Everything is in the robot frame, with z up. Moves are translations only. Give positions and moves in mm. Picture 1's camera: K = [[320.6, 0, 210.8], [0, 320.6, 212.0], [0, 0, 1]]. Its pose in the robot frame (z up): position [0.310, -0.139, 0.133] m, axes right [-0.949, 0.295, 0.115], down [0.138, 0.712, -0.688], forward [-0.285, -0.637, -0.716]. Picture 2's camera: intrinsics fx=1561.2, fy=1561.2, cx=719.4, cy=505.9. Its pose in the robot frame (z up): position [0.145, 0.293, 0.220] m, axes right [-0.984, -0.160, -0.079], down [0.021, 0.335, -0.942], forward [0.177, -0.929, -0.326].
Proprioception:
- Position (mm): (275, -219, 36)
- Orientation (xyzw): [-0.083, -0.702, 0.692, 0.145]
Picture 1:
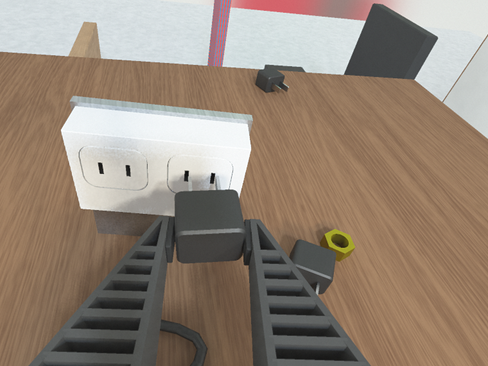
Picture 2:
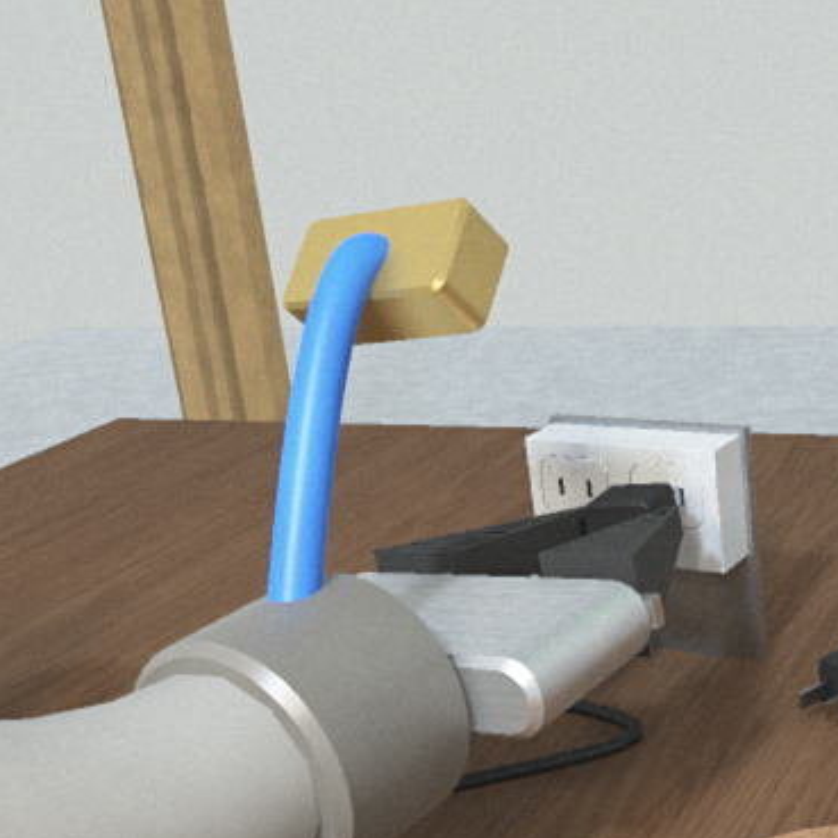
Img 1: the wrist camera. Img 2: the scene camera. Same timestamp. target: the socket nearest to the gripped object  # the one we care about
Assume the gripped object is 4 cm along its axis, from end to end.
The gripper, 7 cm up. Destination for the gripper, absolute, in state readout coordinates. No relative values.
(275, -219, 106)
